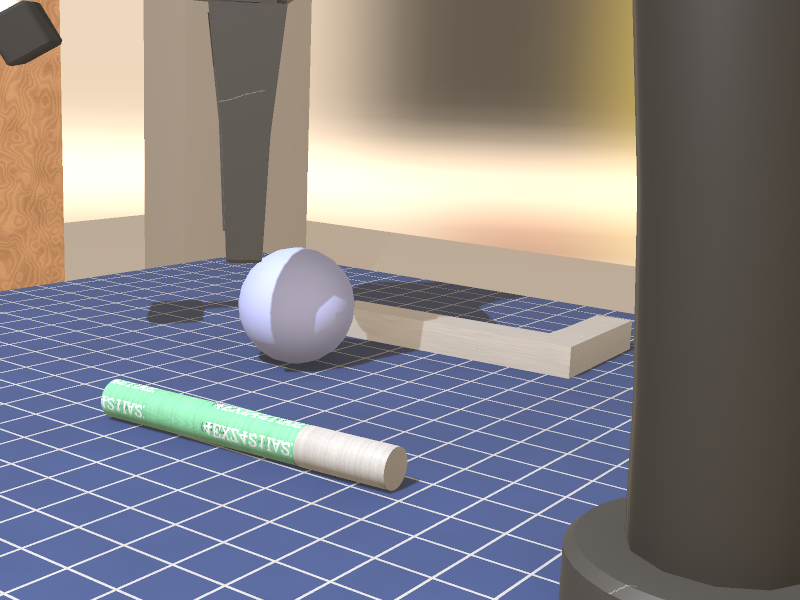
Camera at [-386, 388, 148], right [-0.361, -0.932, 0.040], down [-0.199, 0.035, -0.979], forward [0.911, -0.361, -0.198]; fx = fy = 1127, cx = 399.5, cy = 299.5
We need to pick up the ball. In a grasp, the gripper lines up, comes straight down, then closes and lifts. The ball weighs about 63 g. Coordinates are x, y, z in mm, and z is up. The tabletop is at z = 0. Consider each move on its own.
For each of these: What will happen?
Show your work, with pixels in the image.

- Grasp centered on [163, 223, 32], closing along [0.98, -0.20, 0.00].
Open fingertips: [299, 279] and [315, 317]
Their height above the table: 32 mm
Way in: clear.
The fingers overlap it by 27 mm from their tips.
Width at the pads: 58 mm
Once gripped, the pads press on it about 10° from head-on.
Weight: about 63 g
Center of mass: [296, 305], 6 mm horizontally from the middle of where it's gripped
The pads can hold that.
Answer: It's held firmly, and lifts cleanly.

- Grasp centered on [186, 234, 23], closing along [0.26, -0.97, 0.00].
Open fingertips: [191, 315] and [349, 298]
Their height above the table: 23 mm
Way in: clear.
The fingers overlap it by 27 mm from their tips.
They only catch its edge, so the first finger pushes it aside.
Answer: A finger catches its edge, and pushes it aside.

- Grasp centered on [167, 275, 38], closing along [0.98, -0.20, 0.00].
Open fingertips: [204, 270] and [204, 307]
Their height above the table: 38 mm
Way in: clear.
Between the pads: nothing. They close 10 mm to the side of it.
Answer: The fingers miss it, and close on air.

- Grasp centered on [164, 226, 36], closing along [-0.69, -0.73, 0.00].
Open fingertips: [218, 278] and [386, 299]
Their height above the table: 36 mm
Way in: clear.
The fingers overlap it by 22 mm from their tips.
Width at the pads: 55 mm
Once gripped, the pads press on it about 10° from head-on.
Weight: about 63 g
Center of mass: [296, 305], 8 mm horizontally from the middle of where it's gripped
The pads can hold that.
Answer: It's held firmly, and lifts cleanly.

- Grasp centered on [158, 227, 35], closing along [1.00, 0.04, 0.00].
Open fingertips: [273, 276] and [334, 312]
Their height above the table: 35 mm
Way in: clear.
The fingers overlap it by 24 mm from their tips.
Width at the pads: 57 mm
Once gripped, the pads press on it about 10° from head-on.
Weight: about 63 g
Center of mass: [296, 305], 3 mm horizontally from the middle of where it's gripped
The pads can hold that.
Answer: It's held firmly, and lifts cleanly.
